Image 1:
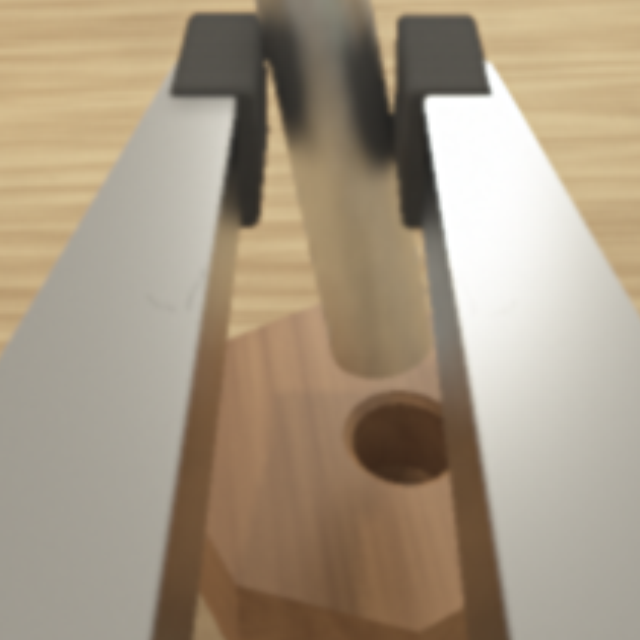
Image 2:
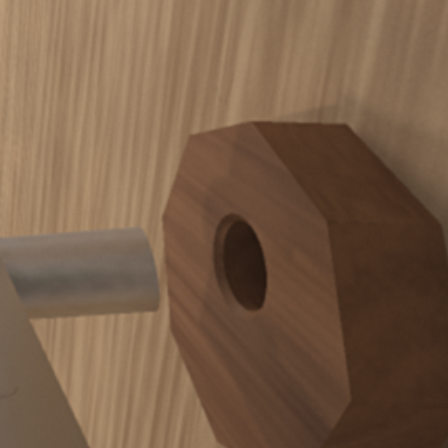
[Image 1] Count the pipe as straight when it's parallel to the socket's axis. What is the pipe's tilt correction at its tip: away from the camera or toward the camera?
The tip needs 4° away from the camera.
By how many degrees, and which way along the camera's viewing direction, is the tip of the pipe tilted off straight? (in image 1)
4° toward the camera
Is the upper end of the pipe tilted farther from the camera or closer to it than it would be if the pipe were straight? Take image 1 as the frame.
farther
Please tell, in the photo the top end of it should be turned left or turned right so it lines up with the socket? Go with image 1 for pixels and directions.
right
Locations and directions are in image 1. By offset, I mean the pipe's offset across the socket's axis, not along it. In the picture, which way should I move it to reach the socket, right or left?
right
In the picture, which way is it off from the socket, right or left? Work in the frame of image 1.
left
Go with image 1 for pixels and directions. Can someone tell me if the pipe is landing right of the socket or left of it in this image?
It's landing left of it.
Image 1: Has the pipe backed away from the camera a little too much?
Yes
